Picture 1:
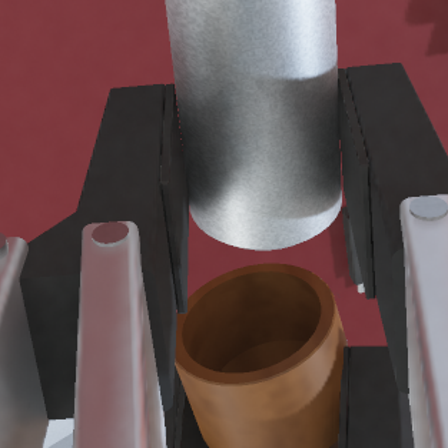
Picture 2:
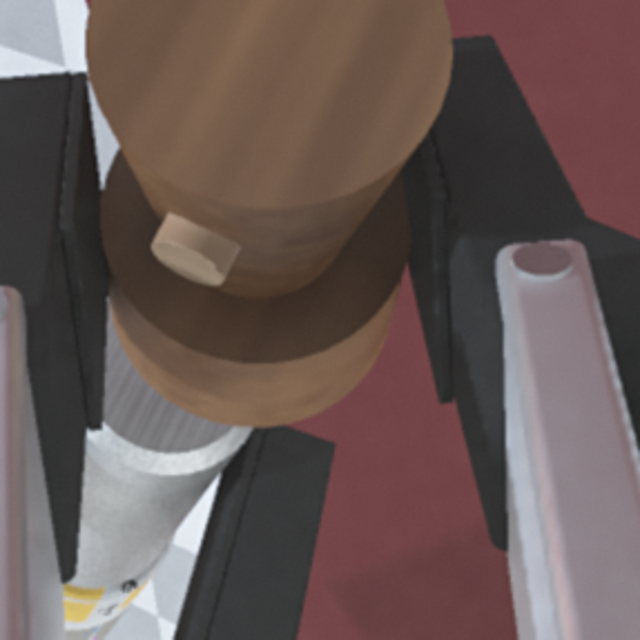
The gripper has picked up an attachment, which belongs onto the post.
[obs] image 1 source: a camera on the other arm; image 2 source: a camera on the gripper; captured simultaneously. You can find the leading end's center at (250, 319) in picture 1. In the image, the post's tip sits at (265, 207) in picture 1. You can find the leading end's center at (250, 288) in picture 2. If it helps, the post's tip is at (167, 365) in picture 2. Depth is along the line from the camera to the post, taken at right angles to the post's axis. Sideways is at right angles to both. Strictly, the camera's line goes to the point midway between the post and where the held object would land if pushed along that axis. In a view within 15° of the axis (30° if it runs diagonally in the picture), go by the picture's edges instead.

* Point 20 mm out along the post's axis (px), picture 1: (272, 297)
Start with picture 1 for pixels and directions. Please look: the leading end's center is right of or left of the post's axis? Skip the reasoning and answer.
Left
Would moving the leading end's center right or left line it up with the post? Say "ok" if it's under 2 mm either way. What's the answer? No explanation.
Right
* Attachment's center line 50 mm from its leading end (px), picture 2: (265, 74)
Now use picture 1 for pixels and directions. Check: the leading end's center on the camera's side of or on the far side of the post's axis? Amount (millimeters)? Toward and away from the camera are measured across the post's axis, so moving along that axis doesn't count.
Far side, 1.7 mm
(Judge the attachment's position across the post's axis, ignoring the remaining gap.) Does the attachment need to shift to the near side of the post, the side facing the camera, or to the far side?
near
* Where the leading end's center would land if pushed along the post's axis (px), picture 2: (203, 365)
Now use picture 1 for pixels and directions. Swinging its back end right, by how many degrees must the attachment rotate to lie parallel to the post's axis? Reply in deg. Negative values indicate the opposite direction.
-11
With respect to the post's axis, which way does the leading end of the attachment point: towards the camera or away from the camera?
Away
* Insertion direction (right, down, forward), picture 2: [-0.17, 0.51, 0.85]
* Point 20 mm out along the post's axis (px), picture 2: (199, 309)
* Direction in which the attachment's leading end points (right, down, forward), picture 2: [0.02, 0.52, 0.85]
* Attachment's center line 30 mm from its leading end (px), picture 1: (290, 437)
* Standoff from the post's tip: 26.6 mm
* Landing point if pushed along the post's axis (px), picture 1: (240, 203)
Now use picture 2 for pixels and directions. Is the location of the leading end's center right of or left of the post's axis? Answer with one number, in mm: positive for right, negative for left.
3.7
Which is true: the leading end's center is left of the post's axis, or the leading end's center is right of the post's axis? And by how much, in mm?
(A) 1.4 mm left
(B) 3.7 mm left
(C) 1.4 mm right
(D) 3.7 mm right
D
